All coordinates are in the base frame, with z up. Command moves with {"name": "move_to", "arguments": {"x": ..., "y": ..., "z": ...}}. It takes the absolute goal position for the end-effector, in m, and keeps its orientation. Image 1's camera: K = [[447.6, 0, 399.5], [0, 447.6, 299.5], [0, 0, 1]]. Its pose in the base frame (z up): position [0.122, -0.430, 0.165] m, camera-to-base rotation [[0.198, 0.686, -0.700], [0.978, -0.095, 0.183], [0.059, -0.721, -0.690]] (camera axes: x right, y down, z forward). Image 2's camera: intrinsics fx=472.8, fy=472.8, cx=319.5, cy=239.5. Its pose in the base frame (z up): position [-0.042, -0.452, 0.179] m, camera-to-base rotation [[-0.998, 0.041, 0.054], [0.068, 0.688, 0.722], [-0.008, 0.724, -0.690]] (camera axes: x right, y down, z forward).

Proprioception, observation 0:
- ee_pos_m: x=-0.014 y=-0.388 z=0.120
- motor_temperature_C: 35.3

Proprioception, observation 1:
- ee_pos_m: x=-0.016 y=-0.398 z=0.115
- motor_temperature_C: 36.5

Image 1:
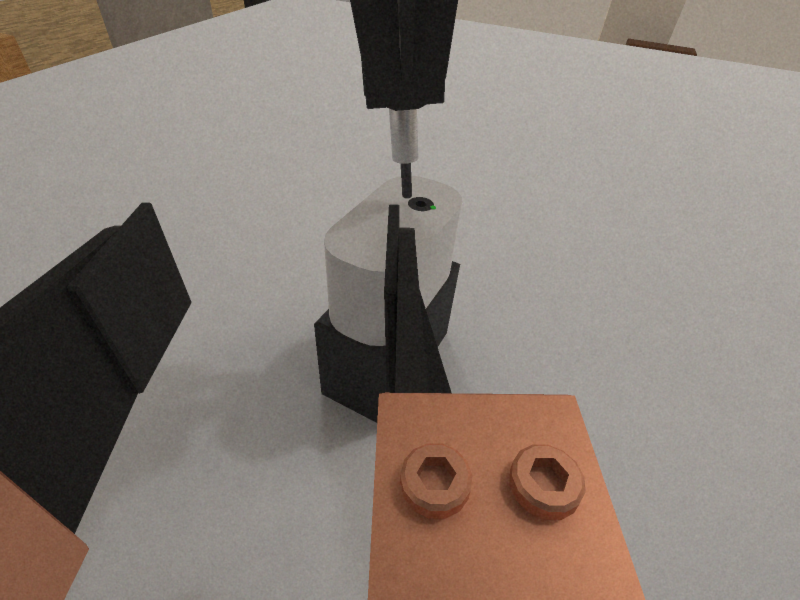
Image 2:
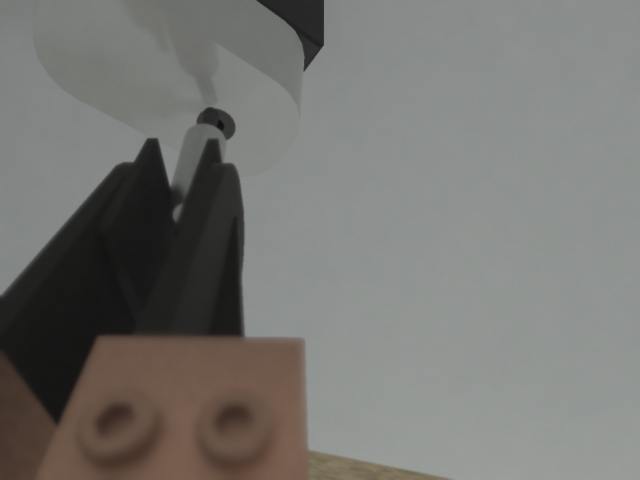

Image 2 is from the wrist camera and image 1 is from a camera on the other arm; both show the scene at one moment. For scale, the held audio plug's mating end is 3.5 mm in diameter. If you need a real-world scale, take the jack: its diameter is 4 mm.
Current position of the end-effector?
x=-0.016 y=-0.398 z=0.115

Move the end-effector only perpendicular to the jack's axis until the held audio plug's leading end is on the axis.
{"name": "move_to", "arguments": {"x": -0.016, "y": -0.393, "z": 0.115}}

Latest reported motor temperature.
36.5 C
